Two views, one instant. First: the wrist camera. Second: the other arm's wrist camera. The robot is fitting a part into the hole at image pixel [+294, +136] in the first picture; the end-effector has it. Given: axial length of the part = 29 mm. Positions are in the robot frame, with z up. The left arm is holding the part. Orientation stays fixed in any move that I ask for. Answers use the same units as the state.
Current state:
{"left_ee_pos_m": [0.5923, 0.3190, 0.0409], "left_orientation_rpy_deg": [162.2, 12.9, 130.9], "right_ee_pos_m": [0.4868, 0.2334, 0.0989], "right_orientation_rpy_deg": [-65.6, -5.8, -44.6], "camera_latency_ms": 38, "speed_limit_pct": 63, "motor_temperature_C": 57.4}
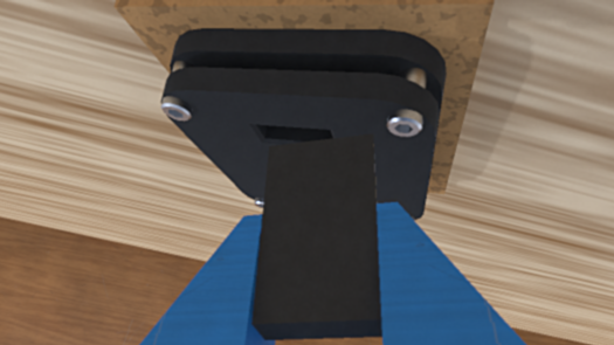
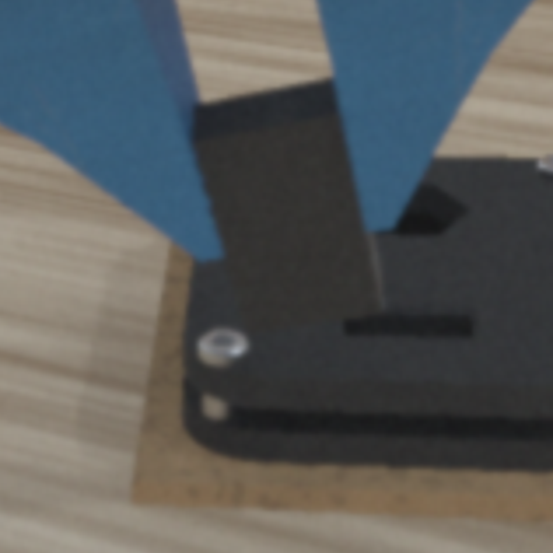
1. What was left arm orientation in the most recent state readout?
[162.2, 12.9, 130.9]

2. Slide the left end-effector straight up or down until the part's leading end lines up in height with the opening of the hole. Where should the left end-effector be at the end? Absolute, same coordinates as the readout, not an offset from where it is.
[0.5923, 0.3190, 0.0282]
